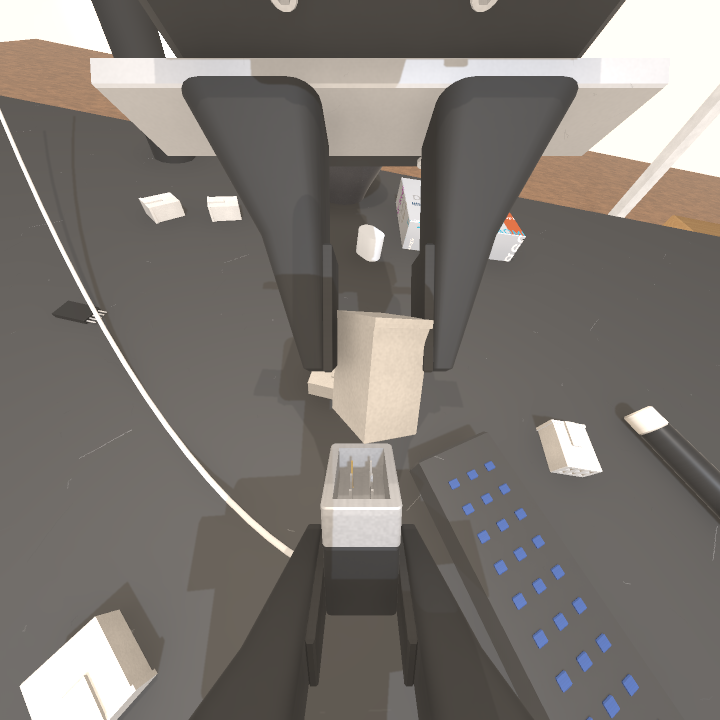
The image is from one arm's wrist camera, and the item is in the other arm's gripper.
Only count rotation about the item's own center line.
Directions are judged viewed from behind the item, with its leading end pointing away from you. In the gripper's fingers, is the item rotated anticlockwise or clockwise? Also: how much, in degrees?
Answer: Anticlockwise, 26 deg

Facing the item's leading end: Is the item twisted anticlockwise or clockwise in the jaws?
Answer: Clockwise

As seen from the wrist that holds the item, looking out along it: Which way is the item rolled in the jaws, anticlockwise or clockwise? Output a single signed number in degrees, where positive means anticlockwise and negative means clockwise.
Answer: 26
